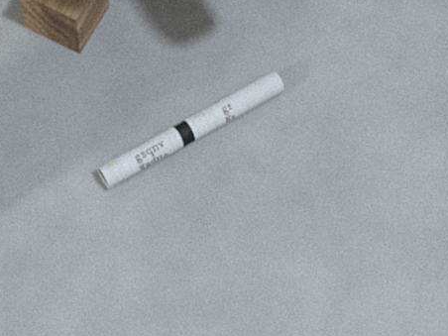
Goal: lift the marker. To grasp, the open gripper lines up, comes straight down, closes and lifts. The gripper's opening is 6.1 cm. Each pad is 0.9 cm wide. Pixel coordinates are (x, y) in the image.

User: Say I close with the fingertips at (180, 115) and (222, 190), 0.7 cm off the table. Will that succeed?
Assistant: Yes
